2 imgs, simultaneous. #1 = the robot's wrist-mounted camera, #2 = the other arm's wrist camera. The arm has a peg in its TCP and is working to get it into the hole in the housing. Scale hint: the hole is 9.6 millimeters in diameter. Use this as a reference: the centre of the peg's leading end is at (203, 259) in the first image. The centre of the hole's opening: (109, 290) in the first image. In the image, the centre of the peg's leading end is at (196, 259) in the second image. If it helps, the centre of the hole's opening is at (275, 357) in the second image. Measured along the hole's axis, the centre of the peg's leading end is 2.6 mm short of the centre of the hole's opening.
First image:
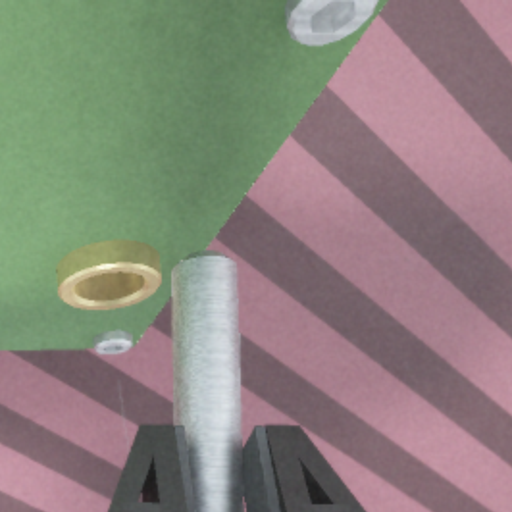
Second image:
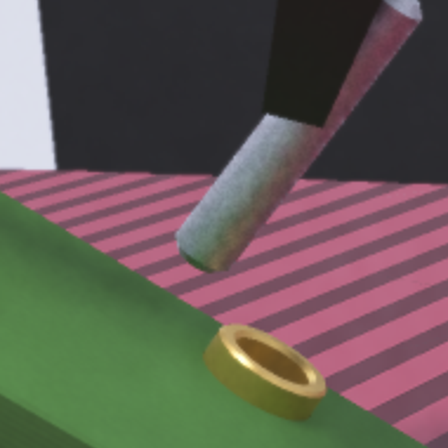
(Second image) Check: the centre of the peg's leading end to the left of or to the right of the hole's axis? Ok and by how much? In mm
Left, 13.8 mm

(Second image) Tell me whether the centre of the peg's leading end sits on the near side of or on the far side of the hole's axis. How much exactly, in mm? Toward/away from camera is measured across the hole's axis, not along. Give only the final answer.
Far side, 7.6 mm

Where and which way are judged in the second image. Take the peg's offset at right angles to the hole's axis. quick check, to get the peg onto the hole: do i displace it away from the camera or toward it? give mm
toward the camera, 7.6 mm

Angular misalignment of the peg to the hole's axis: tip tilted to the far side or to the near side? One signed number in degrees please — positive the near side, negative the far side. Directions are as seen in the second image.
-4

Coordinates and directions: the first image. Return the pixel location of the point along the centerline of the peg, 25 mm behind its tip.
(208, 466)

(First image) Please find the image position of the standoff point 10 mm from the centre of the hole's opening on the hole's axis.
(115, 359)

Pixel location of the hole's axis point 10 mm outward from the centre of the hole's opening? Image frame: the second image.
(325, 285)

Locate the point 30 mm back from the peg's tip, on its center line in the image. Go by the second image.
(350, 58)

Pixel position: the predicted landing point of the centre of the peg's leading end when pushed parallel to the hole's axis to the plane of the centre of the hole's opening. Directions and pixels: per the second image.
(183, 278)

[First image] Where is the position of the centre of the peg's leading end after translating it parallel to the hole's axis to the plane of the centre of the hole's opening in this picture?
(201, 239)
